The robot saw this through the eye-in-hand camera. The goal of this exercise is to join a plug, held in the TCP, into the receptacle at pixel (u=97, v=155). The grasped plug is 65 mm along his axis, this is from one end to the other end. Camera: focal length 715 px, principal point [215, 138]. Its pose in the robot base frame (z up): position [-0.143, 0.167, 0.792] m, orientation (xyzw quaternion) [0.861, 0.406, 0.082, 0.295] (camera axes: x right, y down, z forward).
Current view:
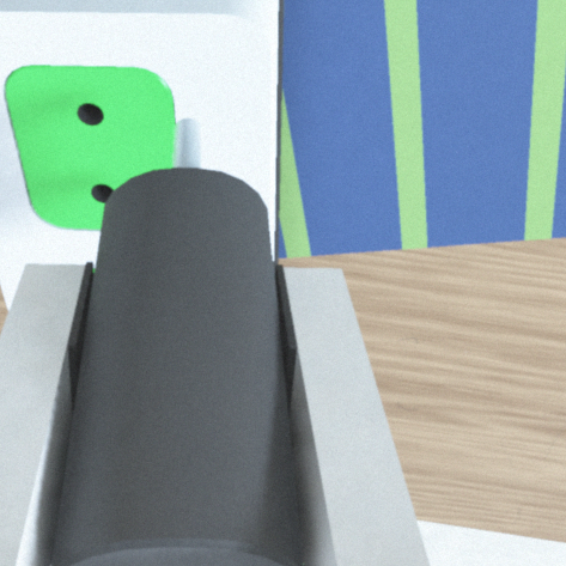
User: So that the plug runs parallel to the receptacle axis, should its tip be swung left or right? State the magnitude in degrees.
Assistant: right, 8°
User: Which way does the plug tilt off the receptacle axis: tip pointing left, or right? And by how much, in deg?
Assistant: left, 8°
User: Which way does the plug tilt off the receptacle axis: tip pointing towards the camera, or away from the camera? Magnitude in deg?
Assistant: towards, 3°
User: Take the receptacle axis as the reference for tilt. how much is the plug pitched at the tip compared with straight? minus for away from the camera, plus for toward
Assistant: +3°
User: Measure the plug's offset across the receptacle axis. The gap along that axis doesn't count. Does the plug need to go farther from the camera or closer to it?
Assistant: Farther from the camera, by 13.8 mm.
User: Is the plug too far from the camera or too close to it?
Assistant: Too close to the camera, by 13.8 mm.
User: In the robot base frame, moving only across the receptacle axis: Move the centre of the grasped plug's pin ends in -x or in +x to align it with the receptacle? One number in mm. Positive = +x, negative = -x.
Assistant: -6.5
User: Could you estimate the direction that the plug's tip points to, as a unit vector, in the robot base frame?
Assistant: [-0.14, -0.03, -0.99]
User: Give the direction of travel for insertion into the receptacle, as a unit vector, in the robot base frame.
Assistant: [0.00, 0.00, -1.00]
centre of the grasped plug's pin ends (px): [187, 170]
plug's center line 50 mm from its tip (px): [180, 464]
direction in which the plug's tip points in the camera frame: [-0.01, -0.64, 0.77]
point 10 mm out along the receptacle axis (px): [84, 188]
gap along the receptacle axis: 13.8 mm
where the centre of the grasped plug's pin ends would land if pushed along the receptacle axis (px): [196, 124]
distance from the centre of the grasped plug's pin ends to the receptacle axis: 21.3 mm
